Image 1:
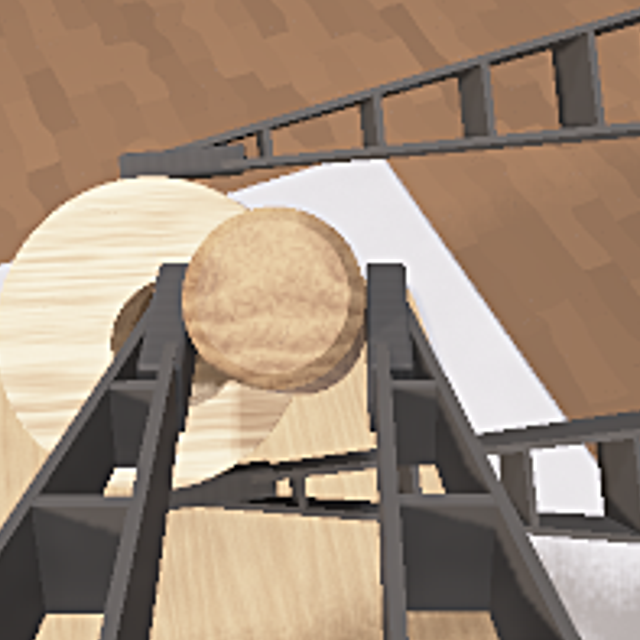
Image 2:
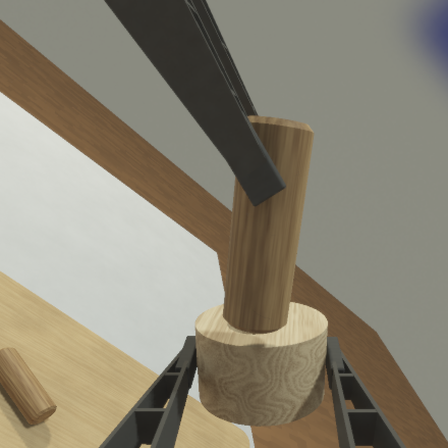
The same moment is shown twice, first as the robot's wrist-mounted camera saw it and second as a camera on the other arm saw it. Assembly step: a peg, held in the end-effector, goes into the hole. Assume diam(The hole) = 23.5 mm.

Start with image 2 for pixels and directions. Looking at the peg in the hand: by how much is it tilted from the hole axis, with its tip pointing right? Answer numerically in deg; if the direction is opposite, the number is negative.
-7

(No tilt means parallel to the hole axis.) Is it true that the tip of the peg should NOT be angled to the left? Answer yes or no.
yes

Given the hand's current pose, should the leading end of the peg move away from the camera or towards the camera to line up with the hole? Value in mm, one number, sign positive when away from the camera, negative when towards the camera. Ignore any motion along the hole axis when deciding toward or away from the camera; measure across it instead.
+23
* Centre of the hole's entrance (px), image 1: (176, 343)
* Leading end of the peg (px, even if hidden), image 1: (300, 327)
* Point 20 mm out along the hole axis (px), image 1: (161, 351)
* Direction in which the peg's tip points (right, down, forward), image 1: [0.01, 0.20, 0.98]
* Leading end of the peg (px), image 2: (254, 323)
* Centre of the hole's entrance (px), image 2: (255, 323)
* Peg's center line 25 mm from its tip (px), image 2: (262, 254)
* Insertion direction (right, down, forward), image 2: [-0.01, 0.95, 0.32]
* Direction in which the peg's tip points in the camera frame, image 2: [-0.13, 0.94, 0.31]
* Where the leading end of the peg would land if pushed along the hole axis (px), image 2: (254, 346)
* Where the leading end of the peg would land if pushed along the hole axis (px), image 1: (301, 324)
